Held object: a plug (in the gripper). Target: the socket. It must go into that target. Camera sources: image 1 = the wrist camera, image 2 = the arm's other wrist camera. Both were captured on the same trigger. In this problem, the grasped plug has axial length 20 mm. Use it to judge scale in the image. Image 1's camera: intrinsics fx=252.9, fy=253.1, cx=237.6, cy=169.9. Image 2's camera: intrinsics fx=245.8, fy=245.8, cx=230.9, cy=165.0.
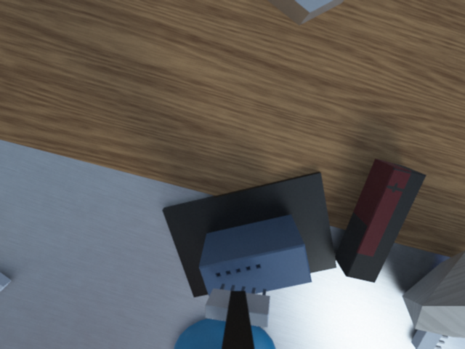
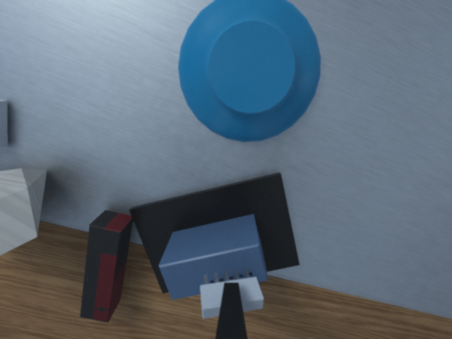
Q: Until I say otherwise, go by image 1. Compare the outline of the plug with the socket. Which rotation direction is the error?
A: Clockwise

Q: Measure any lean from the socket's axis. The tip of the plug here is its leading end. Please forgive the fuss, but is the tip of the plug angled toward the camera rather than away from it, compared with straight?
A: No

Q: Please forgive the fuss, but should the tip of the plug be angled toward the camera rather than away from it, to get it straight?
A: Yes

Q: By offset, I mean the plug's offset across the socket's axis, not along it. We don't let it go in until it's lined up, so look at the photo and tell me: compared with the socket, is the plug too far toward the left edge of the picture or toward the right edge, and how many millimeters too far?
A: Toward the right edge, 2.6 mm

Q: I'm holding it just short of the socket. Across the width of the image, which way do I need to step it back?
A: To the left.

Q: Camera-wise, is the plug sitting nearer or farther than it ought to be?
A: farther

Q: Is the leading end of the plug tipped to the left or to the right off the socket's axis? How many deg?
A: right, 11 degrees

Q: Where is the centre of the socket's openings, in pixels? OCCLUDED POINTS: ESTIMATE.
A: [238, 270]

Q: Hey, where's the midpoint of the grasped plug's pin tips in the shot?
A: [243, 287]

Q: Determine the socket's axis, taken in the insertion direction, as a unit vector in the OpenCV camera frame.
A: [0.00, -0.28, 0.96]

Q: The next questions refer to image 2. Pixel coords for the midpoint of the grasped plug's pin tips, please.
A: [225, 272]

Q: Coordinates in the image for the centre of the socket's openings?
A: [231, 278]

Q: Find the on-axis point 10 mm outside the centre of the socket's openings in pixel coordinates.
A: [231, 293]

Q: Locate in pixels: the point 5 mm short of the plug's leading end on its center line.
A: [227, 280]

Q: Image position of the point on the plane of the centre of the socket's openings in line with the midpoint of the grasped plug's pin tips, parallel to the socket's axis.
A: [225, 267]

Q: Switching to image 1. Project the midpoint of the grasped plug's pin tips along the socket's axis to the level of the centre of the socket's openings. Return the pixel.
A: [243, 282]

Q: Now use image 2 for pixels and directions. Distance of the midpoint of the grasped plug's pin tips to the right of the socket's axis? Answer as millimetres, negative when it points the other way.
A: -2.9

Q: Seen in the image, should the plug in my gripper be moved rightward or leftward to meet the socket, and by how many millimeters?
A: Rightward, 2.9 mm
